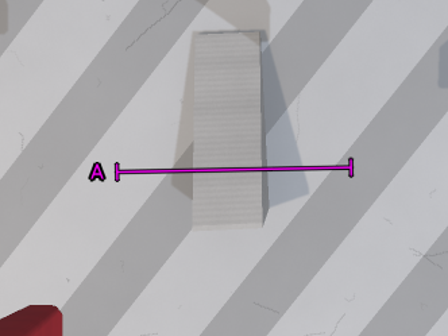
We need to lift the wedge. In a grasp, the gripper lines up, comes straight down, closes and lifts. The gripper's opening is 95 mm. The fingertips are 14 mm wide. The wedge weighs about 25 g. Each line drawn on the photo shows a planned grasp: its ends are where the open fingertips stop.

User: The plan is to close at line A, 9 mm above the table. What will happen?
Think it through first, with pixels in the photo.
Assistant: Open fingertips: (117, 172) and (351, 167)
Way in: clear.
The fingers overlap it by 13 mm from their tips.
Width at the pads: 26 mm
Once gripped, the pads press on it head-on.
Weight: about 25 g
Center of mass: (231, 149), 9 mm horizontally from the middle of where it's gripped
The pads can hold that.
Answer: It's held firmly, and lifts cleanly.
